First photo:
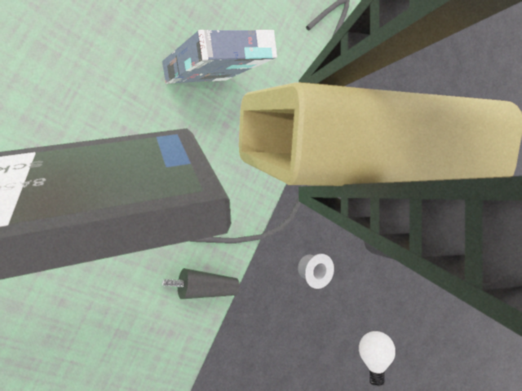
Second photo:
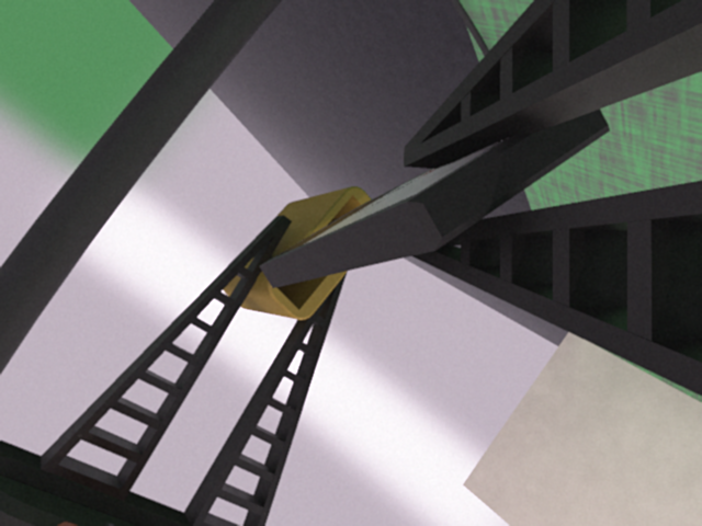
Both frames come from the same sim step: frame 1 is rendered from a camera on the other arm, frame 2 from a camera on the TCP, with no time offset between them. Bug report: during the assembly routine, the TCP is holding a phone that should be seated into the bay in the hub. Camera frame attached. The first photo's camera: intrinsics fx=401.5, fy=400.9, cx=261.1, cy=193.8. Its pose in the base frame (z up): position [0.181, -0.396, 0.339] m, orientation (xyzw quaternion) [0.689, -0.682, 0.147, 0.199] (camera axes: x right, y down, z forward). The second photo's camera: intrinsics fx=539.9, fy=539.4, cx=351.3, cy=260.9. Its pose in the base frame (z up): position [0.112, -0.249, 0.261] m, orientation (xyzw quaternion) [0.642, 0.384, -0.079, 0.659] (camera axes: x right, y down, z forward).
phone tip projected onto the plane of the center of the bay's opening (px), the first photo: [267, 172]
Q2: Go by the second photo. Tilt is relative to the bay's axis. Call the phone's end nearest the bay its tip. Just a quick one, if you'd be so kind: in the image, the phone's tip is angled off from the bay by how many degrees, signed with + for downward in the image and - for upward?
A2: +6°
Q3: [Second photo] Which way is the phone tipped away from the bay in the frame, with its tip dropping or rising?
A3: dropping
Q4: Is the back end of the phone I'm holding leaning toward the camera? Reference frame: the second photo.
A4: Yes.
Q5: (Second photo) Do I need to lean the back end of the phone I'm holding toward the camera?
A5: No.
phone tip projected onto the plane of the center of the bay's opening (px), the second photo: [299, 246]
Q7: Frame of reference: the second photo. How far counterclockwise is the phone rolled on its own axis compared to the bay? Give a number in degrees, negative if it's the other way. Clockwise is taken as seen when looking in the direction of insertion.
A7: -17
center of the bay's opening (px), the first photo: [262, 134]
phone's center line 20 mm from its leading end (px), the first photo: [129, 184]
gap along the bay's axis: 15.8 mm
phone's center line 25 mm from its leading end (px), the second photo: [341, 235]
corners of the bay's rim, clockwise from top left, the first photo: [243, 110], [294, 108], [290, 171], [241, 151]
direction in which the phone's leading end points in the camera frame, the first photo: [0.95, -0.17, 0.28]
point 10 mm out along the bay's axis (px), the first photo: [227, 133]
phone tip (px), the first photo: [209, 171]
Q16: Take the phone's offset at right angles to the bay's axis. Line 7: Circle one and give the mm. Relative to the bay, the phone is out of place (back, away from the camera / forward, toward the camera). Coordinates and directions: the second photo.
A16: Forward, toward the camera, 12.1 mm
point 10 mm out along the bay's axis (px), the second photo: [339, 250]
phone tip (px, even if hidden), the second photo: [317, 245]
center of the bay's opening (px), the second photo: [326, 250]
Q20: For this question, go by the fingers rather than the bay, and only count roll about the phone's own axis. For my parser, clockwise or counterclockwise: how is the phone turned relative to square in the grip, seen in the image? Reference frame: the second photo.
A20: counterclockwise
